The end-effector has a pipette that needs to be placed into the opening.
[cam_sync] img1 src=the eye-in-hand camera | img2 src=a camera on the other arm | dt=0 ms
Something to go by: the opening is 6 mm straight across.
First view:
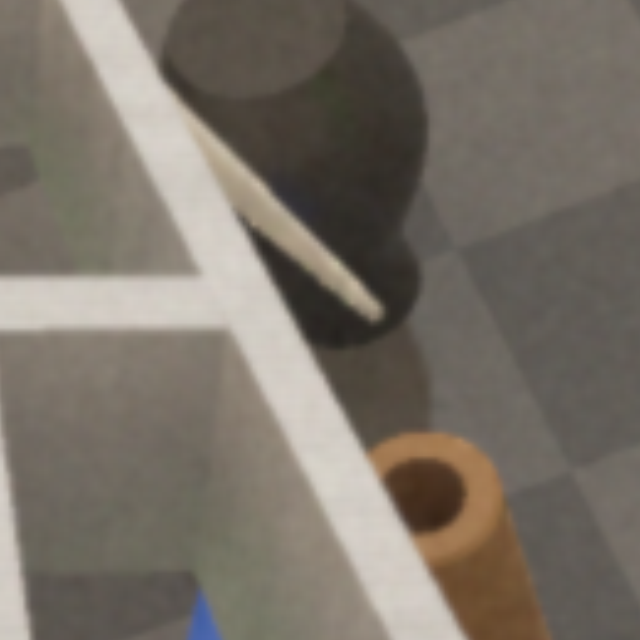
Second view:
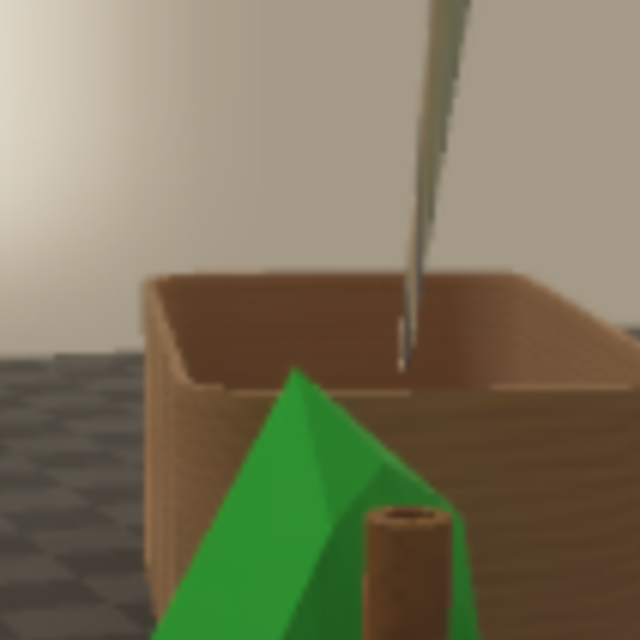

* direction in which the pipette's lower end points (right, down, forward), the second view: [-0.04, 0.82, 0.57]
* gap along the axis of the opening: 17.3 mm
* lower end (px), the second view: [403, 367]
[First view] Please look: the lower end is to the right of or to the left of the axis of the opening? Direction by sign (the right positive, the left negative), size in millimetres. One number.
+1.0
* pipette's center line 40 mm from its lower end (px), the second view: [443, 41]
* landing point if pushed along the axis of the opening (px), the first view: [432, 482]
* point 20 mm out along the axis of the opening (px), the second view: [412, 345]
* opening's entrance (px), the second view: [409, 514]
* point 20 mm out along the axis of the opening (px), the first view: [353, 299]
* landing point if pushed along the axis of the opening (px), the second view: [401, 513]
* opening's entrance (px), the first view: [420, 495]
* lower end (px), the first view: [375, 313]
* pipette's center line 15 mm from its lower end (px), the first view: [239, 188]
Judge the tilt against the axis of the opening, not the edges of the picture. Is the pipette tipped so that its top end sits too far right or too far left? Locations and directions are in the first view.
left
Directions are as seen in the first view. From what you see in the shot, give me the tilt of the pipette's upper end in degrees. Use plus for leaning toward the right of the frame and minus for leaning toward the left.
-21.3°
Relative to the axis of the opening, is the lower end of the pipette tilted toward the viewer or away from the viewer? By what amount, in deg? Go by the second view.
away, 20.7 degrees
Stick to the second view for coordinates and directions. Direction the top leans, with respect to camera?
Toward the camera.
